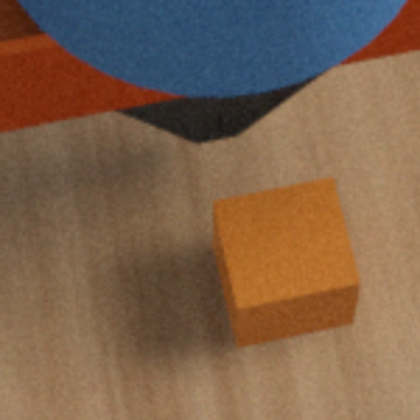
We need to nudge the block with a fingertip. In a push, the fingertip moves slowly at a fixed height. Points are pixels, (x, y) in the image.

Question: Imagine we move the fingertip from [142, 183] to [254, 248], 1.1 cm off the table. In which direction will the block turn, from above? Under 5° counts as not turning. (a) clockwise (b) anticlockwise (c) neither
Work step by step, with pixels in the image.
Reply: In the image, it goes mostly right.
The center of mass is at [284, 263].
The push's line passes through the center of mass.
Pushing right, through the center of mass, slides it with almost no turn.
Answer: c
